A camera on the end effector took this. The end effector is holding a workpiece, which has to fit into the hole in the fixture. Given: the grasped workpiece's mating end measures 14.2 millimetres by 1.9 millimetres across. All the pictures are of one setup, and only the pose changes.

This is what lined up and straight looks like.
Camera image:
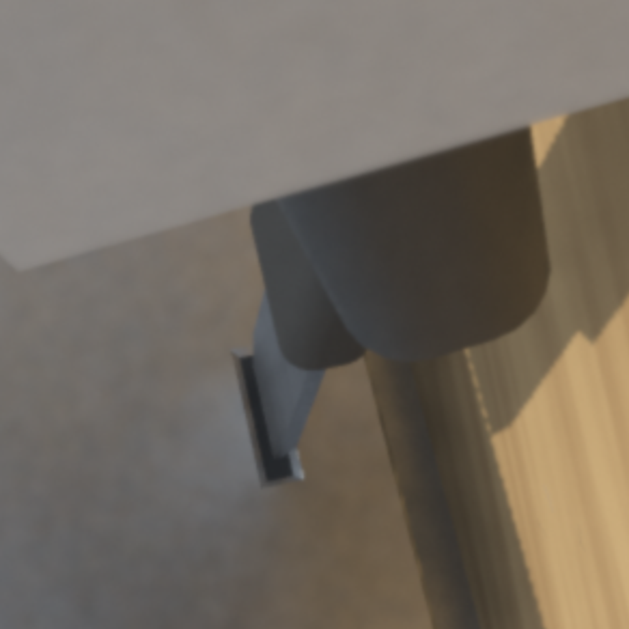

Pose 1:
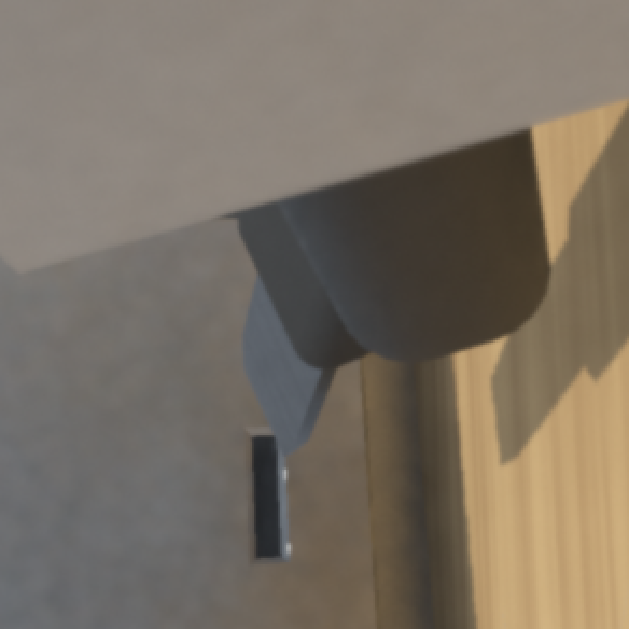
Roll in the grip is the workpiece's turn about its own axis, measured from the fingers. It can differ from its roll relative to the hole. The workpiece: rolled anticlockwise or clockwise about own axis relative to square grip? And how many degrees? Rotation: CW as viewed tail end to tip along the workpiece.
anticlockwise, 11°
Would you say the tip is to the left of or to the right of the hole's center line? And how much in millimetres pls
left, 2.3 mm
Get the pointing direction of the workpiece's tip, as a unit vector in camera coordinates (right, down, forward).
[-0.30, 0.48, 0.82]

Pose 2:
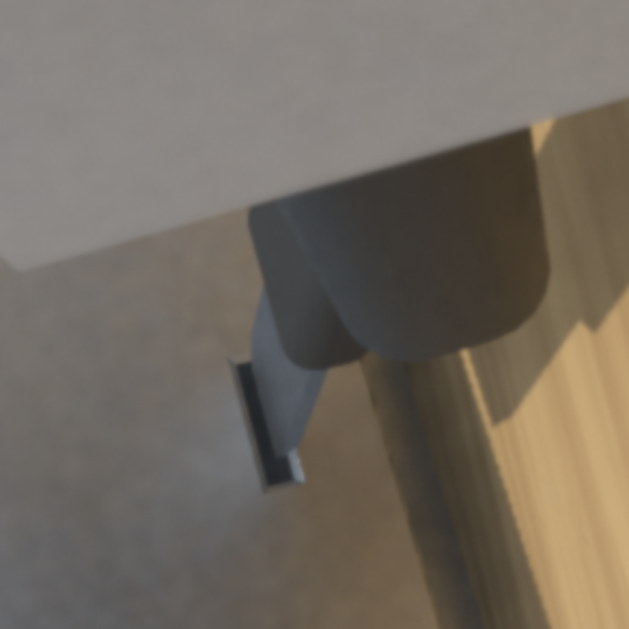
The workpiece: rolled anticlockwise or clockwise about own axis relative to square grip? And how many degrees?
anticlockwise, 2°
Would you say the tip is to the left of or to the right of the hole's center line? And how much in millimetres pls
0.0 mm
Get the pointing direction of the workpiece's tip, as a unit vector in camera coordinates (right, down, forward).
[-0.30, 0.48, 0.82]

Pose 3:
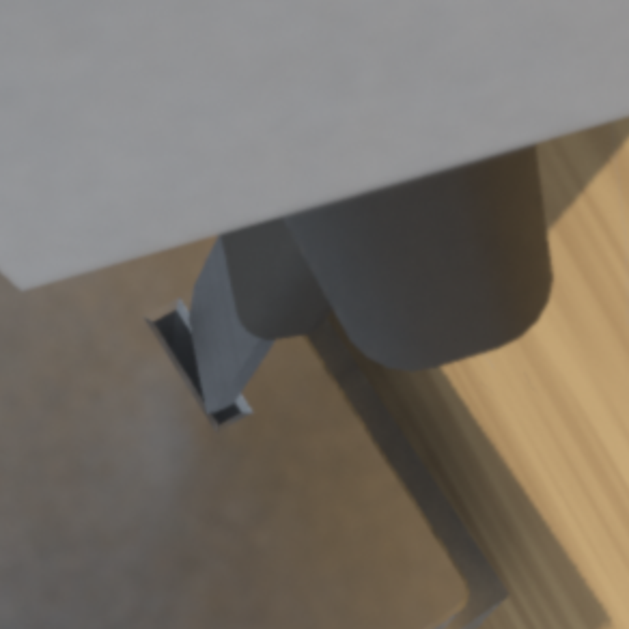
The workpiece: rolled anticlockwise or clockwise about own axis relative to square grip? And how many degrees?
0°
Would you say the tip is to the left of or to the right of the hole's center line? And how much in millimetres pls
right, 0.5 mm
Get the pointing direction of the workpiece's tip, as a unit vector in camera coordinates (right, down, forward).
[-0.39, 0.42, 0.82]

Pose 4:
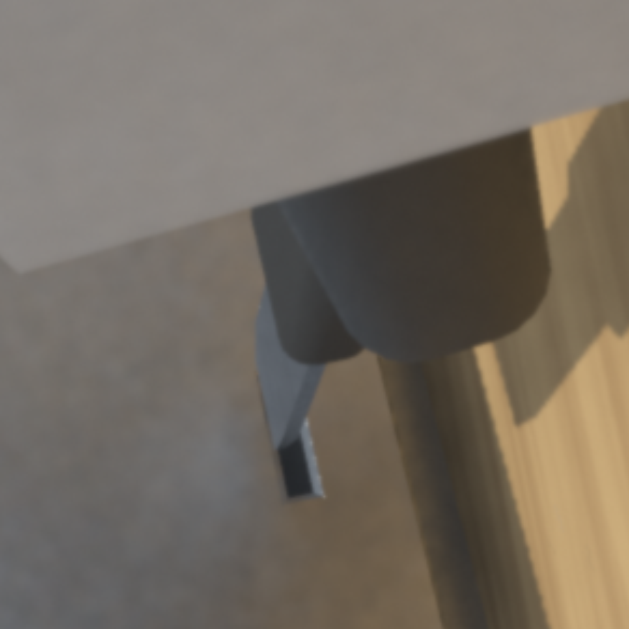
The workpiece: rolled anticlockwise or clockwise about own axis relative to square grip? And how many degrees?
0°
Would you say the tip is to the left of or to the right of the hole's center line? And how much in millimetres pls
left, 3.3 mm
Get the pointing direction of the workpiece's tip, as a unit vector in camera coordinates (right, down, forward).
[-0.30, 0.47, 0.83]

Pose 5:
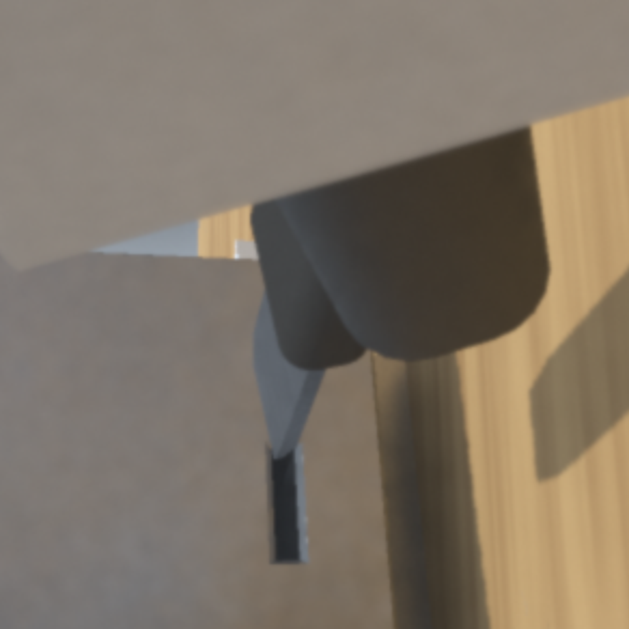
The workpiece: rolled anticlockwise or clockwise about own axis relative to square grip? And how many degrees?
0°
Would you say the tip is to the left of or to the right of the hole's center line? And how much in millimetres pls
left, 6.0 mm
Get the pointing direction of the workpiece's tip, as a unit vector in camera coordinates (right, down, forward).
[-0.30, 0.48, 0.82]

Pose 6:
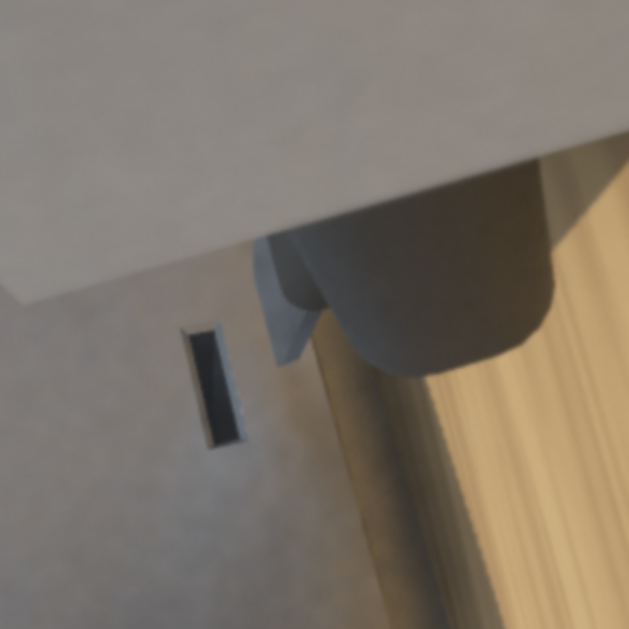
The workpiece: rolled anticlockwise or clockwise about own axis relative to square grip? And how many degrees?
anticlockwise, 3°
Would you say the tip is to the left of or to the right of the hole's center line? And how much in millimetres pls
right, 6.1 mm
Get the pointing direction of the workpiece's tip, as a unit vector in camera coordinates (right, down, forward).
[-0.30, 0.37, 0.88]
